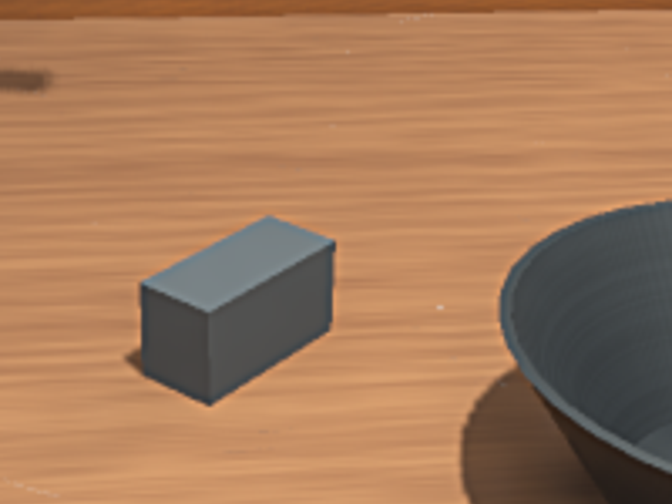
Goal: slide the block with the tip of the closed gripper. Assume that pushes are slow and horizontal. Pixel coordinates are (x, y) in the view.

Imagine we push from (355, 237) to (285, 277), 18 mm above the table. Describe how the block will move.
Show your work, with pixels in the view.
In the view, it goes mostly left.
The center of mass is at (239, 307).
The push's line passes through the center of mass.
Pushing left, through the center of mass, slides it with almost no turn.
Answer: It slides along with almost no turn.
